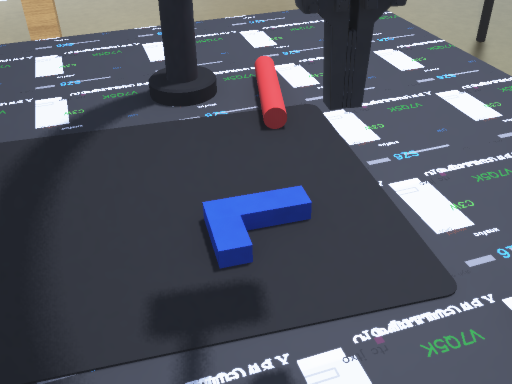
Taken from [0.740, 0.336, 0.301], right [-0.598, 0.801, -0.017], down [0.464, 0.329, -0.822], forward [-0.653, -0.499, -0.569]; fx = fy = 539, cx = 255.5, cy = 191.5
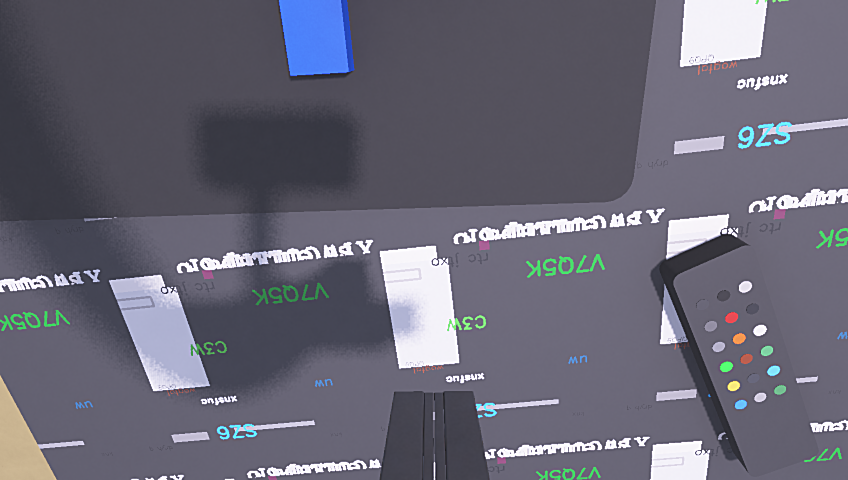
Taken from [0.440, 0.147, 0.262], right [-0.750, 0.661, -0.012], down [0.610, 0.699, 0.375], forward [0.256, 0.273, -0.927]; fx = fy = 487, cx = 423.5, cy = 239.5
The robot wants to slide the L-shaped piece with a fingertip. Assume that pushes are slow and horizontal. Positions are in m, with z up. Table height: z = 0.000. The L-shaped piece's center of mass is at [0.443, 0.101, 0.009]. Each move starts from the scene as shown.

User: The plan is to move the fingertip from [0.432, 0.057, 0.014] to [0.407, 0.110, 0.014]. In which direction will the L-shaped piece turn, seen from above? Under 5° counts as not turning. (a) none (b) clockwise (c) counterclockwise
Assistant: b

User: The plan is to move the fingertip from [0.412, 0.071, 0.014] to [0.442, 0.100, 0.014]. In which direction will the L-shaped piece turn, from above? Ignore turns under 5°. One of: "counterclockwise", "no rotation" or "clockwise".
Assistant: no rotation

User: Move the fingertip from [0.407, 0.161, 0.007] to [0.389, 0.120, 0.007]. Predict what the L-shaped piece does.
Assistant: It slides, and turns counterclockwise by about 20° (seen from above).

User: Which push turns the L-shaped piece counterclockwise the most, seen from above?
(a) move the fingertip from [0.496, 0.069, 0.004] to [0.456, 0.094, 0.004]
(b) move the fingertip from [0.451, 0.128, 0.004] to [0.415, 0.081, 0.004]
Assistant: (b)

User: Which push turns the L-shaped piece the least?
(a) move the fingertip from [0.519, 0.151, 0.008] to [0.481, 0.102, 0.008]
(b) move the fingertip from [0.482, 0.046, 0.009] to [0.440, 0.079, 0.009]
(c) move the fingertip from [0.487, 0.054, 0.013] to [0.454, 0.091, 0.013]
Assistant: (c)

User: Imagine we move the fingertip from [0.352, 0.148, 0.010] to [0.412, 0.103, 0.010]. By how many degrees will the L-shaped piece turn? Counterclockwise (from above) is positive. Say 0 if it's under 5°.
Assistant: 9

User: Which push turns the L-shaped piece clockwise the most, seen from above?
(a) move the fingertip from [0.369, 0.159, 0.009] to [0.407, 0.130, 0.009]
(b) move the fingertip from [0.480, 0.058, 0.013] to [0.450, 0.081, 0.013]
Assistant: (b)

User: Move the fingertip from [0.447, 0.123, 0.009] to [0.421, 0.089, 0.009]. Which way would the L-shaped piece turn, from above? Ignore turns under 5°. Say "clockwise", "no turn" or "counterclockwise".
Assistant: counterclockwise
